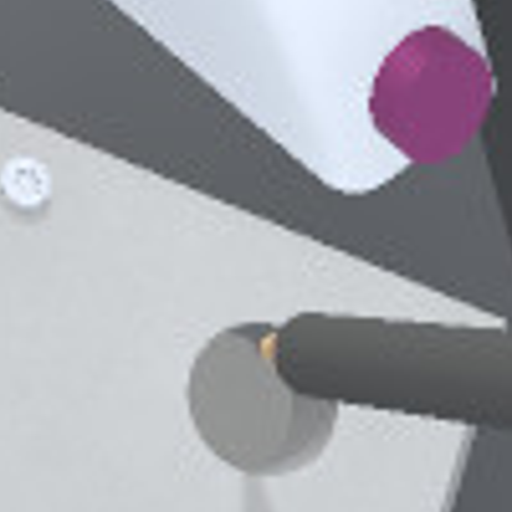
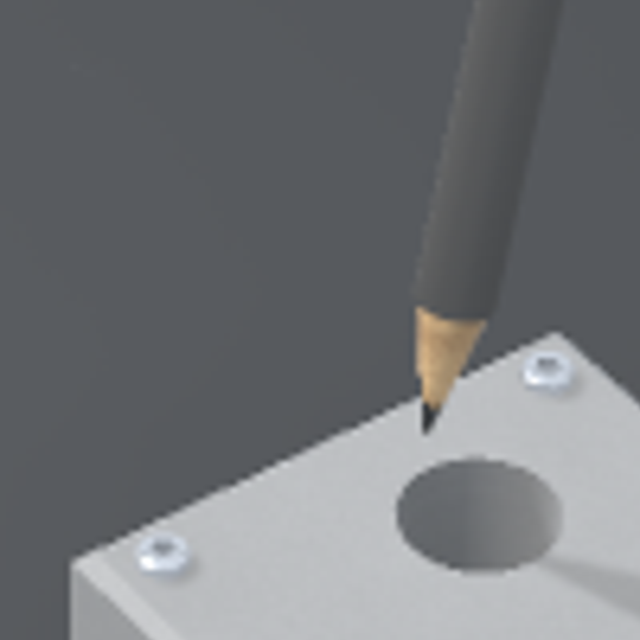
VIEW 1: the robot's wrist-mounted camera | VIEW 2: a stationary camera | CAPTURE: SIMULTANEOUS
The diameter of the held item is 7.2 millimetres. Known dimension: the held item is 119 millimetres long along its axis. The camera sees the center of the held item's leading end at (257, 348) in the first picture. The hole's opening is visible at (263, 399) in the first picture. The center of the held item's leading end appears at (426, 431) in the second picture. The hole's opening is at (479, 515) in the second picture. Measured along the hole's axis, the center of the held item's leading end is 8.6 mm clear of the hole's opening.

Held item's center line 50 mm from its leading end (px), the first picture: (484, 377)
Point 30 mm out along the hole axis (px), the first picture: (332, 395)
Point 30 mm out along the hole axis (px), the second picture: (493, 244)
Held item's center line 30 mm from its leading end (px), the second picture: (489, 141)
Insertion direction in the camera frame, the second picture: [0.00, 0.79, 0.62]
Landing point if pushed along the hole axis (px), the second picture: (423, 507)
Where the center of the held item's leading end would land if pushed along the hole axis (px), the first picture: (240, 351)
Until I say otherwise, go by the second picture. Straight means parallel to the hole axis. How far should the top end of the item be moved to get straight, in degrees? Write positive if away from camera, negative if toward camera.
-5°
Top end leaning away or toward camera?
away
